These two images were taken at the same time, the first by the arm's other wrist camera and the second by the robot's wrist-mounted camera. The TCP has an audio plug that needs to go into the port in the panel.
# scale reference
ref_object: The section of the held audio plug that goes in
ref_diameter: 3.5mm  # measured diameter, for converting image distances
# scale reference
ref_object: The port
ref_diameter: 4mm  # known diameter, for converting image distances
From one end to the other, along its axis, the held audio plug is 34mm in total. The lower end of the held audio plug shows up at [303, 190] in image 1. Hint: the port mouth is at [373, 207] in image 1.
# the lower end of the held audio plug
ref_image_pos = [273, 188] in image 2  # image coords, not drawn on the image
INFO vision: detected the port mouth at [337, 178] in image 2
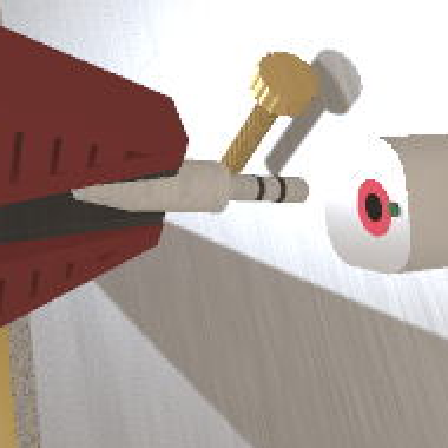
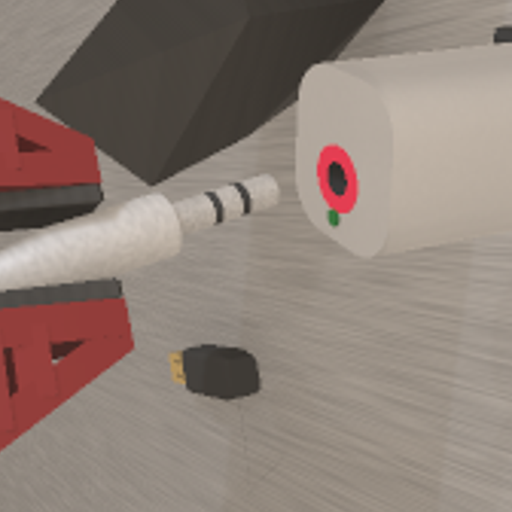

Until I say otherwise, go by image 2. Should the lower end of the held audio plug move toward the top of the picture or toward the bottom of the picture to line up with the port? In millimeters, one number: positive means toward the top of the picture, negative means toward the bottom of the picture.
-0.1
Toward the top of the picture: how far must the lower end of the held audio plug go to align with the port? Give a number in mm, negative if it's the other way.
-0.1
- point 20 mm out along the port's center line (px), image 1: [247, 218]
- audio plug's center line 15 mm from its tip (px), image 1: [211, 186]
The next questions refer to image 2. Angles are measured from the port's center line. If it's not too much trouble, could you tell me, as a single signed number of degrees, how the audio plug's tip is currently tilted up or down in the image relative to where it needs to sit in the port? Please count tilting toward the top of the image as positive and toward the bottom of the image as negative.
+8°
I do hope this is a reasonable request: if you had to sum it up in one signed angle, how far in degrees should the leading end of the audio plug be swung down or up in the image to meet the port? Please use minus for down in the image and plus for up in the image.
-8°
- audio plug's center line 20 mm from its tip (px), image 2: [114, 240]
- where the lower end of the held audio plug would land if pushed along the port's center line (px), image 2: [352, 176]
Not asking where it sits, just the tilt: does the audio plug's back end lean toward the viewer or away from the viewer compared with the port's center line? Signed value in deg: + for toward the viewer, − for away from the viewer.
3
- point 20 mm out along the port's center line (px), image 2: [181, 202]
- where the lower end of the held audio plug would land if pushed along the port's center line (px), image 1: [365, 185]
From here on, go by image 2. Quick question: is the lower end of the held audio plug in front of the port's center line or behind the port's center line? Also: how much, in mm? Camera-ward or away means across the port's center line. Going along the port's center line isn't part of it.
3.3 mm in front
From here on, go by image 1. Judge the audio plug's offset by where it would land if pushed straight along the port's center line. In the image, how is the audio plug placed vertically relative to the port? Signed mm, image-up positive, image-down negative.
+3.1 mm
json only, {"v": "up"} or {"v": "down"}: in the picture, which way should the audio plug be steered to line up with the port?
{"v": "down"}
